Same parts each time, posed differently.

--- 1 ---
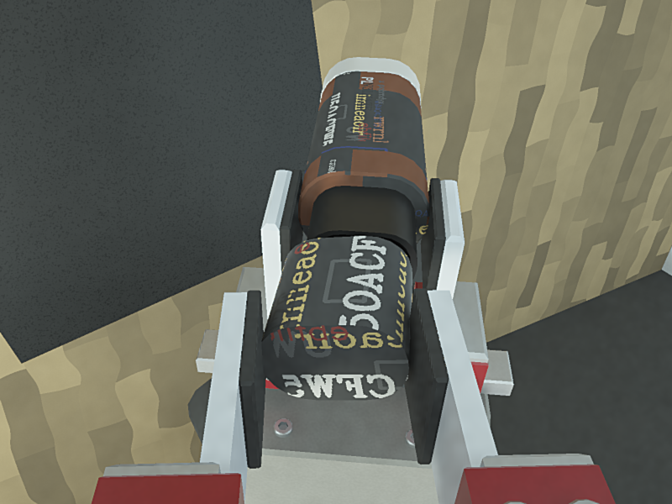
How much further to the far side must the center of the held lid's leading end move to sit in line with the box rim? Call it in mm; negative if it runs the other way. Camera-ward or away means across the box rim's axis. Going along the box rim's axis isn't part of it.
-0.4
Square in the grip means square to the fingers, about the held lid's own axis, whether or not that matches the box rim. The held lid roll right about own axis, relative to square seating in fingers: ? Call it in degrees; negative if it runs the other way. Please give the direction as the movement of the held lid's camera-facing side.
-10
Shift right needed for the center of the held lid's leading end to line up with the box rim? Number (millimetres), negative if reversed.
2.4
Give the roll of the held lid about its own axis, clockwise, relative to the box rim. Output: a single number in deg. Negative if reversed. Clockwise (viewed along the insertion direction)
-10
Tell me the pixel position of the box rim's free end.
(360, 263)
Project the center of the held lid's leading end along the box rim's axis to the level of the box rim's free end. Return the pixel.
(348, 264)

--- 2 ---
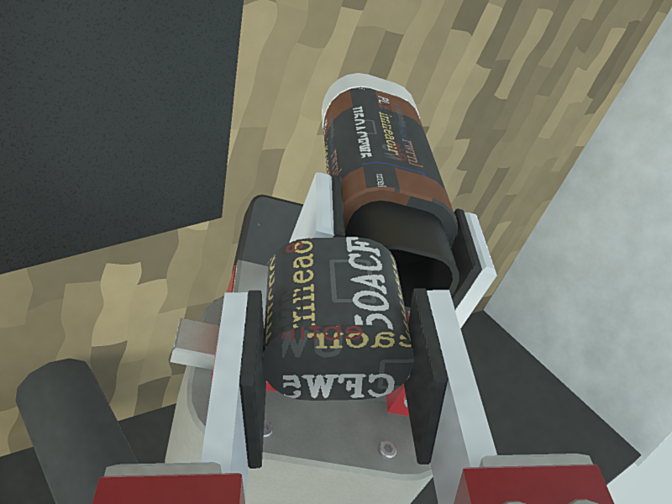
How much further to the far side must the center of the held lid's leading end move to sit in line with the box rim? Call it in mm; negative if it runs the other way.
7.3
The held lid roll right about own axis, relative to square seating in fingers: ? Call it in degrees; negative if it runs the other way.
0
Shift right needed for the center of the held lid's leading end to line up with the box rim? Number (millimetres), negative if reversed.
14.9
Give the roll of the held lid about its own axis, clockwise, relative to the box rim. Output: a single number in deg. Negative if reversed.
-17
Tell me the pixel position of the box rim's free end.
(404, 279)
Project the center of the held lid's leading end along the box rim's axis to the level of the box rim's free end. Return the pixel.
(331, 263)

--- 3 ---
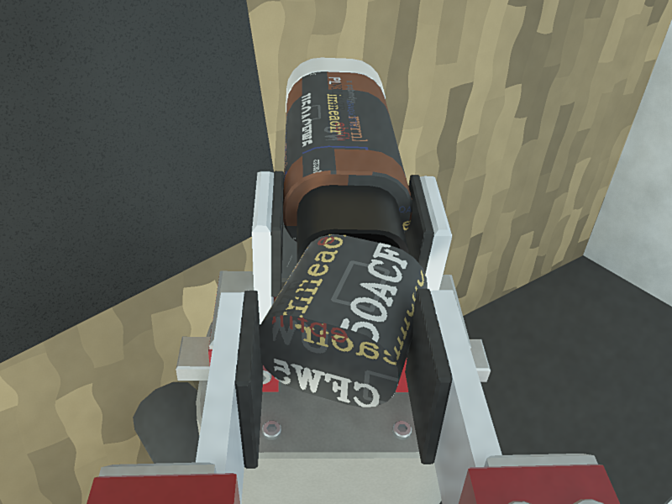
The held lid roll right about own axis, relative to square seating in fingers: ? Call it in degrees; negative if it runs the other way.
0
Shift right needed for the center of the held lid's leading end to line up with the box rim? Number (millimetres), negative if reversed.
-1.9
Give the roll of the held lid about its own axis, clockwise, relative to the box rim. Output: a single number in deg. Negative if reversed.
-2
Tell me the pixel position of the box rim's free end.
(352, 261)
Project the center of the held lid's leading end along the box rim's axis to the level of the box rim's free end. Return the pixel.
(362, 260)

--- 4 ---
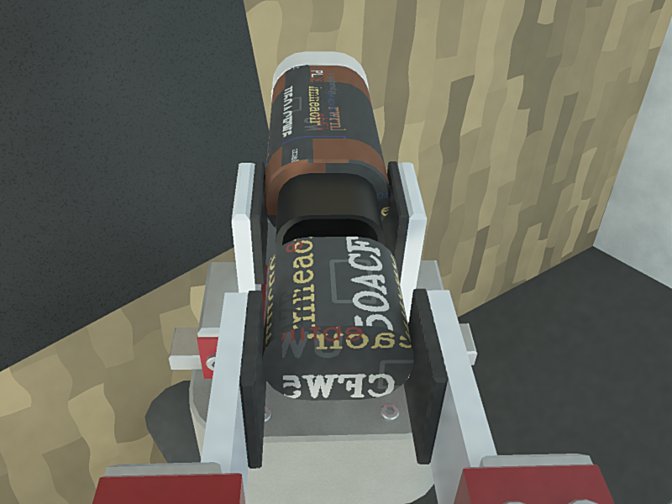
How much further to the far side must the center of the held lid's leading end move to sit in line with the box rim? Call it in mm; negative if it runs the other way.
0.0
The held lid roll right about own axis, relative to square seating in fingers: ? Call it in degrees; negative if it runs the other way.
0
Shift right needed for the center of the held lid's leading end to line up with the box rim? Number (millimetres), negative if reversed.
0.0
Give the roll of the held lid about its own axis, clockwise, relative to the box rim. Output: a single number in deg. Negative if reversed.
0
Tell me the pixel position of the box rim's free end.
(330, 246)
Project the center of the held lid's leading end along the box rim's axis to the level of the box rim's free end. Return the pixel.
(330, 246)

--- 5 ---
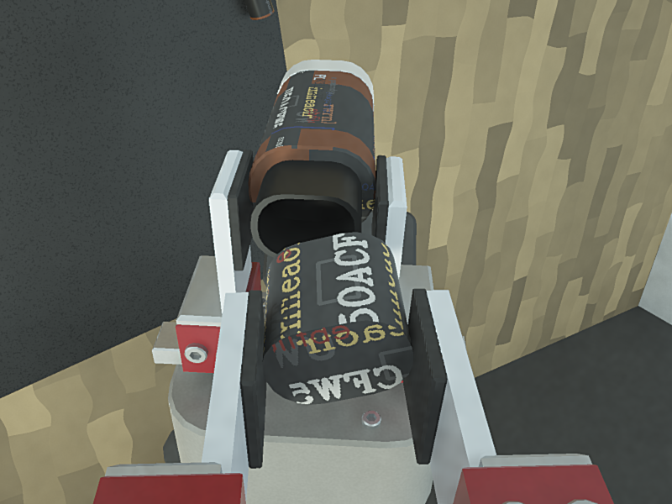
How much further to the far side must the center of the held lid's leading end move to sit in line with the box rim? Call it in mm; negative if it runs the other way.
-4.4
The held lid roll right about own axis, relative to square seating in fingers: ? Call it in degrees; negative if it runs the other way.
-15
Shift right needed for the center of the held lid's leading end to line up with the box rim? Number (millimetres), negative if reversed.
-6.4
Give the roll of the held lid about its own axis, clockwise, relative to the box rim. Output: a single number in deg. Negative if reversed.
-15
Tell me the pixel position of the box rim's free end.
(306, 229)
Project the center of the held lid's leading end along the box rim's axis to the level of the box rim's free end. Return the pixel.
(333, 250)
